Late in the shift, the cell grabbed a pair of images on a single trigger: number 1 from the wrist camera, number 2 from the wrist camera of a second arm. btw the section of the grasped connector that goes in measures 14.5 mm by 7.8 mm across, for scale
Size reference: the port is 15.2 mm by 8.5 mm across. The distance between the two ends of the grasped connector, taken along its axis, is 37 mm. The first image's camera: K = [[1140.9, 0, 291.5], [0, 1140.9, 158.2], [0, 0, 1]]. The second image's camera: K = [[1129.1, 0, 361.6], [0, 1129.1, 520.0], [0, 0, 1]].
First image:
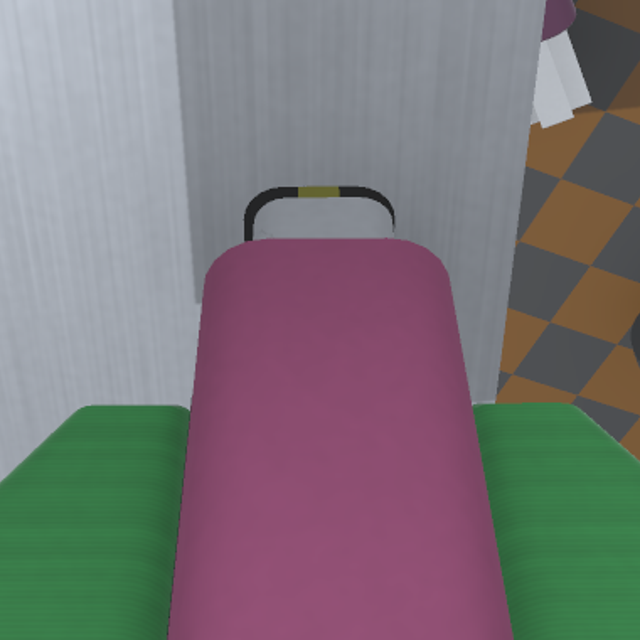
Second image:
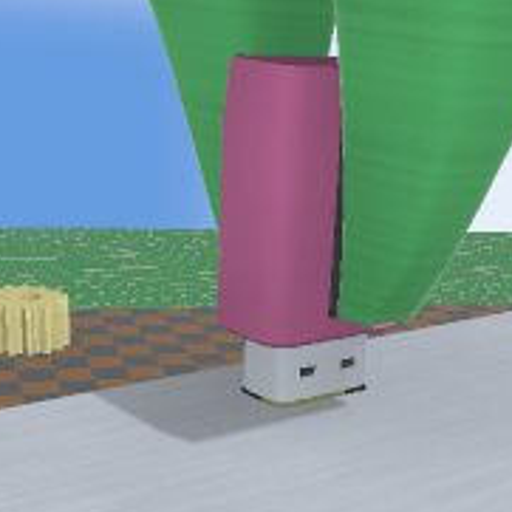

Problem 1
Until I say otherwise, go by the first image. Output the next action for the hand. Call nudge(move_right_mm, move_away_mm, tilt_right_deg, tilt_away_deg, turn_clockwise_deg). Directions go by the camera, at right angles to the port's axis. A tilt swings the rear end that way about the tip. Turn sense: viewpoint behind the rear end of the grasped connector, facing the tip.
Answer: nudge(-0.2, -0.1, 0, 0, 0)
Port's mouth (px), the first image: [318, 291]
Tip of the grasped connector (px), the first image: [322, 295]
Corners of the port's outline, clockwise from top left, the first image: [242, 186], [396, 185], [386, 384], [250, 385]
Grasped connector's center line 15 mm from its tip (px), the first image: [328, 498]
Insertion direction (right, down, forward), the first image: [0.00, -0.55, 0.83]
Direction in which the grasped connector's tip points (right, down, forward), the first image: [0.00, -0.55, 0.83]
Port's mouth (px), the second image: [304, 387]
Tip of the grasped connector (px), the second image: [304, 386]
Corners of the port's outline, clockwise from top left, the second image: [233, 387], [328, 368], [374, 387], [278, 409]
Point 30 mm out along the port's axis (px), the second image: [321, 129]
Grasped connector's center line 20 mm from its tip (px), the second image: [315, 219]
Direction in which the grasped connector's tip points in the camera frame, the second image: [-0.08, 0.90, 0.43]
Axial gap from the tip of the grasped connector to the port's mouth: 0.2 mm
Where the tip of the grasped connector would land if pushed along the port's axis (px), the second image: [304, 387]
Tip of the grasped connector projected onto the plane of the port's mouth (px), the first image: [322, 293]
